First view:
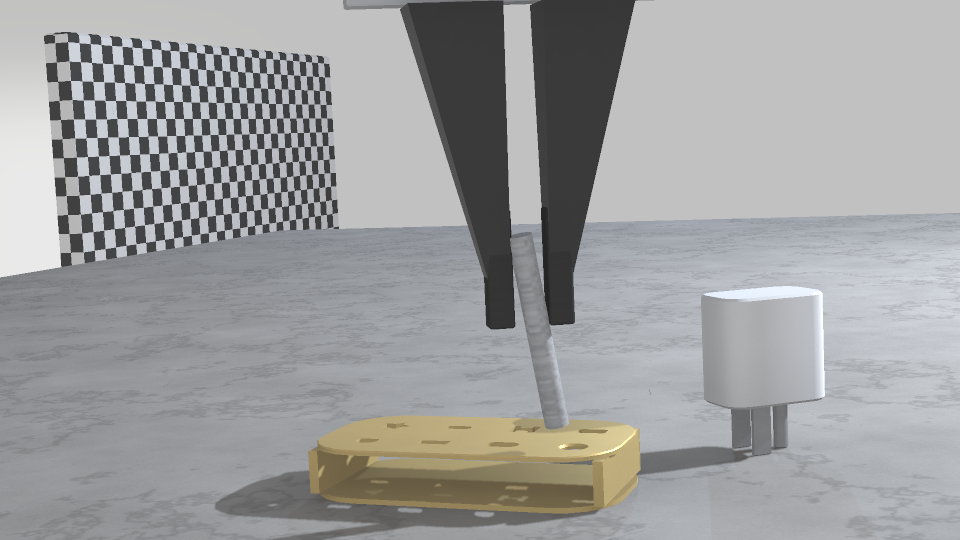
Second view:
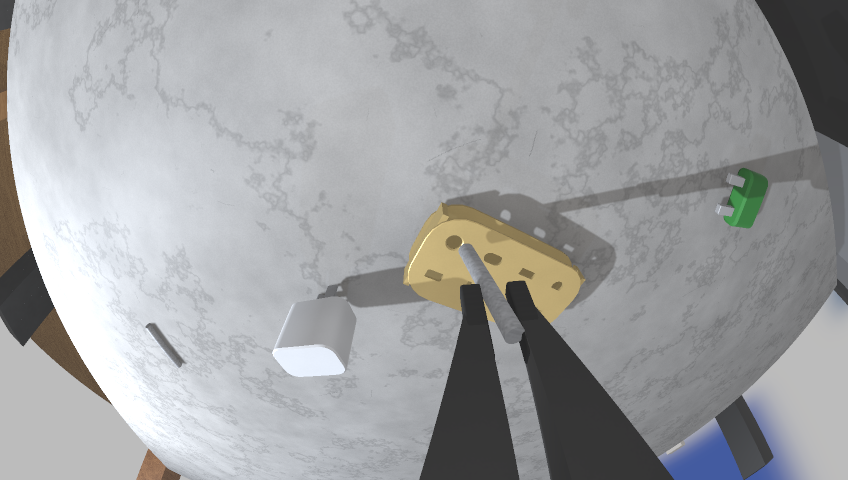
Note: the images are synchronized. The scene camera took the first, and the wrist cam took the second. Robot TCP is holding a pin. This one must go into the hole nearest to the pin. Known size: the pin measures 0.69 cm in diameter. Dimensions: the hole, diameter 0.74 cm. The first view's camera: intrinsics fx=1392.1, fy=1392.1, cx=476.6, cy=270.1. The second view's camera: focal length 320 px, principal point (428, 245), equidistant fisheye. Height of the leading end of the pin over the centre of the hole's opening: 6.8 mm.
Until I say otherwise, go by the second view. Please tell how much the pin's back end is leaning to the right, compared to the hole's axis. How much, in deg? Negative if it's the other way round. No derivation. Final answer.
10.1
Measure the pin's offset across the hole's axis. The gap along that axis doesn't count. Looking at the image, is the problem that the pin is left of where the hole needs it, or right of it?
It's right of it.
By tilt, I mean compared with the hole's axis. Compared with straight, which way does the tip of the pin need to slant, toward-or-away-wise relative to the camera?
Toward the camera
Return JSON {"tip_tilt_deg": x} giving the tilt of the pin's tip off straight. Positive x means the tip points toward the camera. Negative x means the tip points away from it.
{"tip_tilt_deg": -3.0}
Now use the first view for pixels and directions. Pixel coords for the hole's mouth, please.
(573, 446)
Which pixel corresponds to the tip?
(557, 425)
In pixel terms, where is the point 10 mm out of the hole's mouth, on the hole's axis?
(571, 412)
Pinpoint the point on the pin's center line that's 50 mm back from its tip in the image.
(524, 257)
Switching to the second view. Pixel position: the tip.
(465, 250)
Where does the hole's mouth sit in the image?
(454, 242)
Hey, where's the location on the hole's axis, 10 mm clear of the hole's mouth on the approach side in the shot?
(456, 255)
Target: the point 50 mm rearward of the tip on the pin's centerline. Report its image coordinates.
(507, 322)
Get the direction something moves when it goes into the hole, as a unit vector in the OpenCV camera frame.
[-0.01, -0.54, 0.84]
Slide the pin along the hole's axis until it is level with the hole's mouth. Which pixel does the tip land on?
(464, 242)
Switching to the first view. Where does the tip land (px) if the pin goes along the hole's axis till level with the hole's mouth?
(558, 448)
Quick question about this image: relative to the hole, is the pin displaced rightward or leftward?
It's displaced leftward.
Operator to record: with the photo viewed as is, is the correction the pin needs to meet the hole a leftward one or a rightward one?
Rightward
